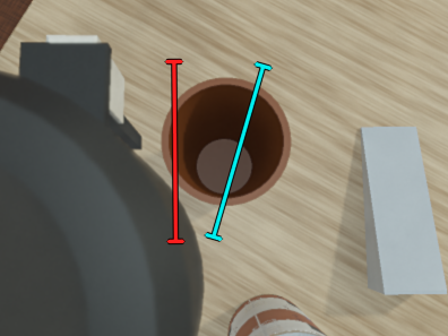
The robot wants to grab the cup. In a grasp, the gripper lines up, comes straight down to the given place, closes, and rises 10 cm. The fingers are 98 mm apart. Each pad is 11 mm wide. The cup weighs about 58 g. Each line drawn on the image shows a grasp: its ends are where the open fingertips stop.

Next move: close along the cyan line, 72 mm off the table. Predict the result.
It's held firmly, and lifts cleanly.
